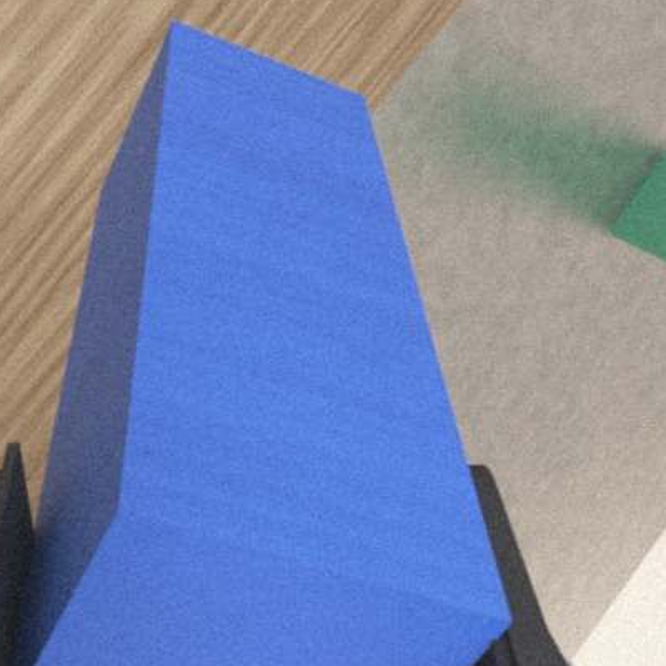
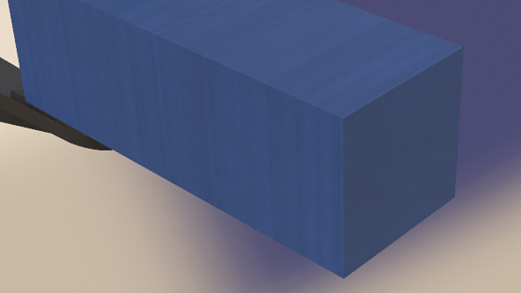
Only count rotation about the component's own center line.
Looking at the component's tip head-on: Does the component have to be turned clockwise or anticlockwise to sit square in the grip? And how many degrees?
24 deg clockwise
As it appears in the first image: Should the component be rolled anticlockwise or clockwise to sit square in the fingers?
anticlockwise
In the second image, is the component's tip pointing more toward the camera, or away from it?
toward
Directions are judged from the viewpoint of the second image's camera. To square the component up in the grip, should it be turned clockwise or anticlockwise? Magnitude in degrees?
24 deg clockwise
